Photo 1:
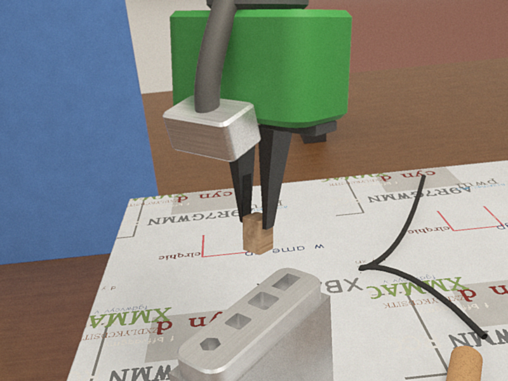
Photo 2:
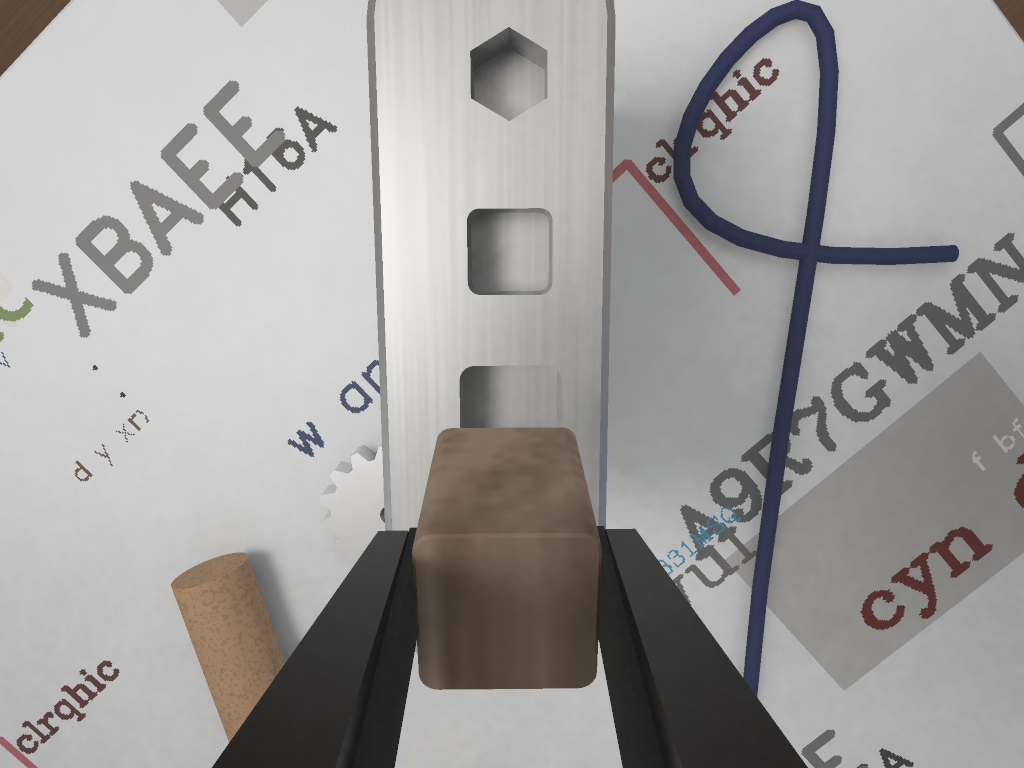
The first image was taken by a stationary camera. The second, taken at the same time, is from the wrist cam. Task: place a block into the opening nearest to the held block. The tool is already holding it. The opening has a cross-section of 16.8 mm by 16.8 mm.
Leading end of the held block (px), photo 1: (258, 249)
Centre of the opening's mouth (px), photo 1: (263, 300)
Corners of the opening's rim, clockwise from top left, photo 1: (246, 303), (261, 290), (280, 298), (265, 310)
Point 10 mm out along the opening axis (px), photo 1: (262, 288)
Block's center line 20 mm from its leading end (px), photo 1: (258, 220)
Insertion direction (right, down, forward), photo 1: [0.09, 0.91, 0.41]
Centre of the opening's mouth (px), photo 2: (510, 415)
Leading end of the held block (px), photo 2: (506, 489)
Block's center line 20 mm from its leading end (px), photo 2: (507, 598)
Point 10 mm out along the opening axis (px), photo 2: (510, 430)
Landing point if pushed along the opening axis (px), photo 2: (508, 410)
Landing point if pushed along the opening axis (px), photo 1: (263, 301)
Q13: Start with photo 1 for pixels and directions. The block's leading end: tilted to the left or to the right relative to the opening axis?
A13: Left
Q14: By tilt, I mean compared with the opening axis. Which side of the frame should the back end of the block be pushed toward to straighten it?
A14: Left
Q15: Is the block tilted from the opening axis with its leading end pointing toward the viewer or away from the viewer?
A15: Toward
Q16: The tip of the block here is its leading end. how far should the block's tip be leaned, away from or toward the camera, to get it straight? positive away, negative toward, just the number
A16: +6.9°
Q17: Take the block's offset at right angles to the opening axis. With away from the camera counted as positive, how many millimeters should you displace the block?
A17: 0.9 mm
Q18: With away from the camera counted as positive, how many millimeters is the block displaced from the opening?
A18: -0.9 mm
